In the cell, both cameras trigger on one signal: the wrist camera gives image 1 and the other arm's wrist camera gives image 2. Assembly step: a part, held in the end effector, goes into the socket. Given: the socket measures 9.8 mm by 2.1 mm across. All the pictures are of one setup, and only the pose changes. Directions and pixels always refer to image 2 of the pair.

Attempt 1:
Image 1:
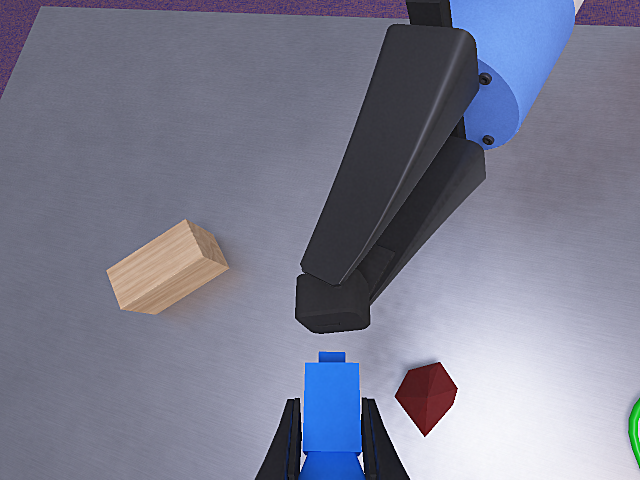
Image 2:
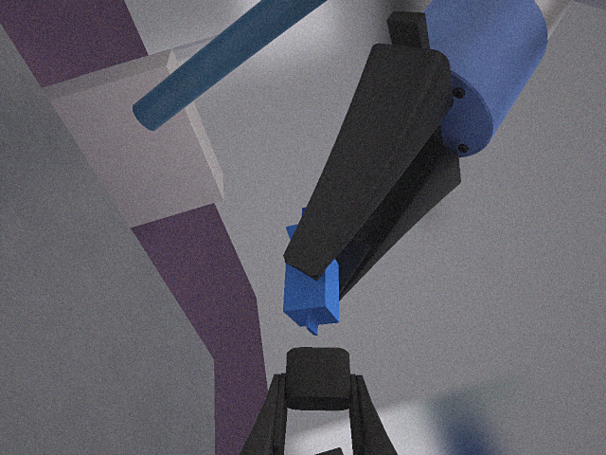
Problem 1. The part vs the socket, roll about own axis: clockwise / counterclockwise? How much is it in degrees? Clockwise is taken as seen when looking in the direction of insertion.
clockwise, 19°

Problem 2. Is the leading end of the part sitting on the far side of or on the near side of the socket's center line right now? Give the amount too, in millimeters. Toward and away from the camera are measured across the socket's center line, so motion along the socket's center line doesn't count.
near side, 1 mm

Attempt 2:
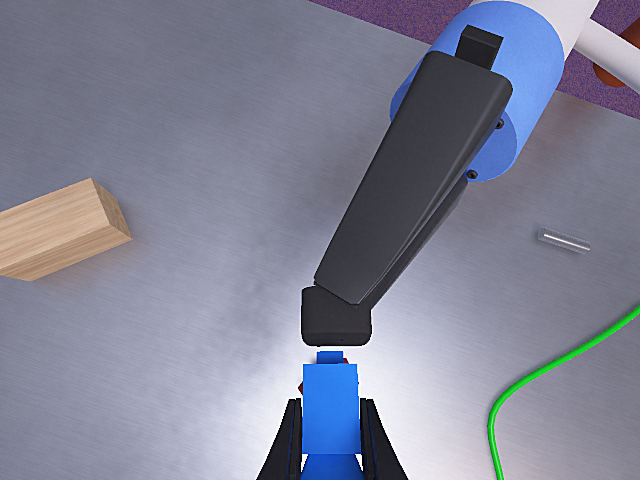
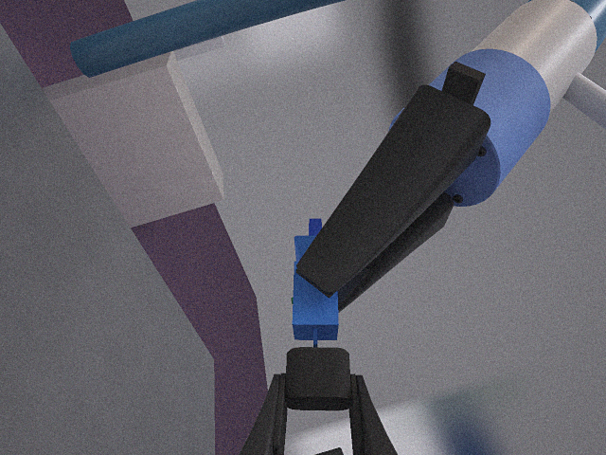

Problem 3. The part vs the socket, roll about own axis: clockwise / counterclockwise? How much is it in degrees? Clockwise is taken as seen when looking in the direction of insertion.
0°

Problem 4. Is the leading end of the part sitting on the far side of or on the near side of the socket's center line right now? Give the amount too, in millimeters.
0 mm

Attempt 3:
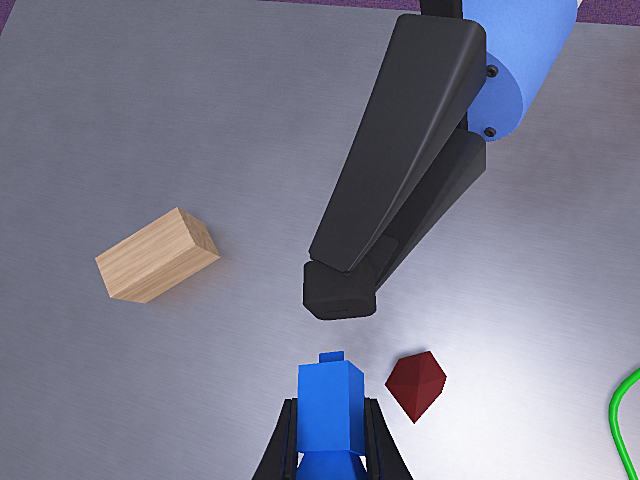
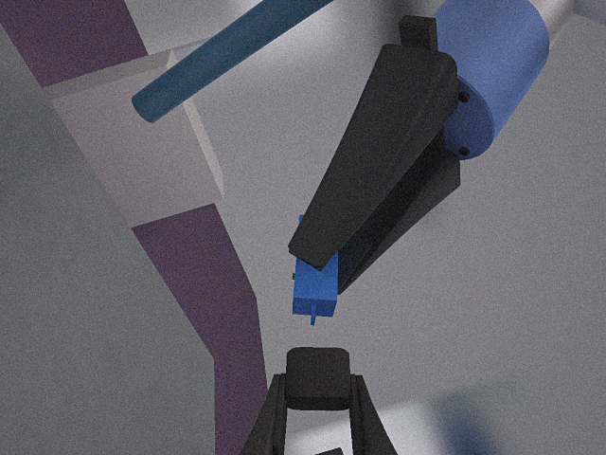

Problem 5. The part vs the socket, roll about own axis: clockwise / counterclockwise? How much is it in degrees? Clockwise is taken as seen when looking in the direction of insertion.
counterclockwise, 4°

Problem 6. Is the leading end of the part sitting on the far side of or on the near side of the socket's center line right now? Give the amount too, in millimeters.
far side, 2 mm

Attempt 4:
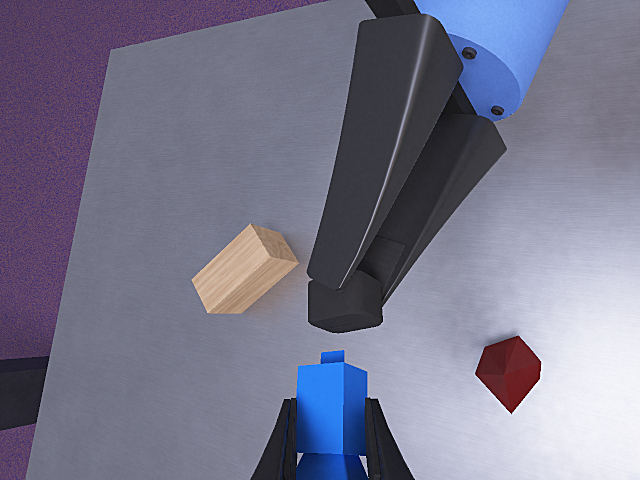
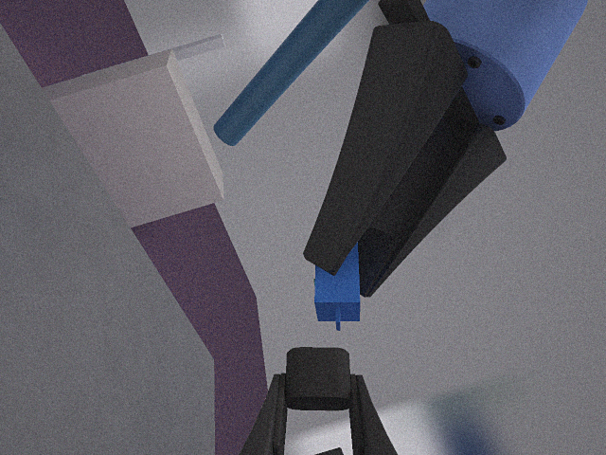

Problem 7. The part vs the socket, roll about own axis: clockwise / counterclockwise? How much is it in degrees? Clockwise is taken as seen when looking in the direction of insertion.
clockwise, 4°

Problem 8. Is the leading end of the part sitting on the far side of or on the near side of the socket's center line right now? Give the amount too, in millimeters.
near side, 2 mm
